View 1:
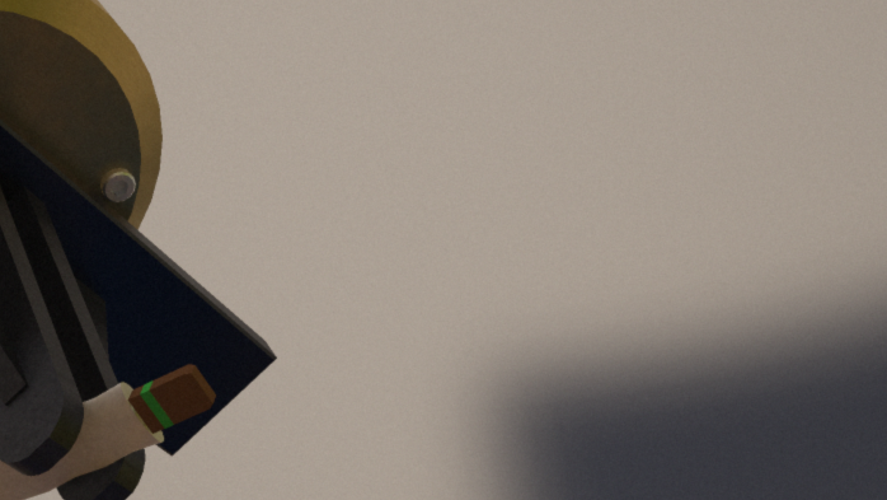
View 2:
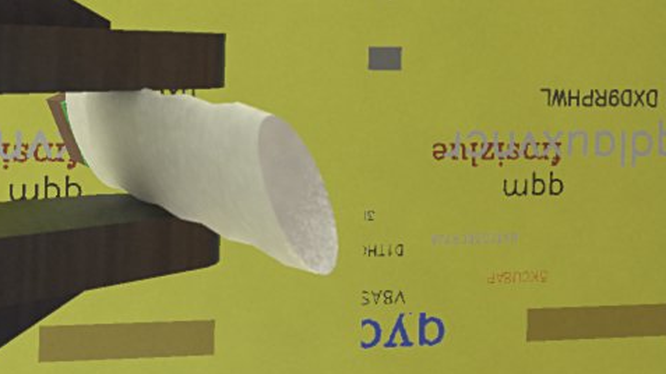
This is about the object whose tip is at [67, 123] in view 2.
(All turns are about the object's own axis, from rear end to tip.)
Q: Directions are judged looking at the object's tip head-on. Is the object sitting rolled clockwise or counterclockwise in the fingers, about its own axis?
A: Clockwise

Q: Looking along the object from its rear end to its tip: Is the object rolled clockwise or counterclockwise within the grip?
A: Counterclockwise

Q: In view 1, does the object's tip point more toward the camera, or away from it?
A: Toward

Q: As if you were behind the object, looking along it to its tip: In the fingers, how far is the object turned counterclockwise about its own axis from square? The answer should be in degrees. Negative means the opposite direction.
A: 24

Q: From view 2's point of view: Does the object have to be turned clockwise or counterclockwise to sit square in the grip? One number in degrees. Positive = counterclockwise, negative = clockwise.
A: -24
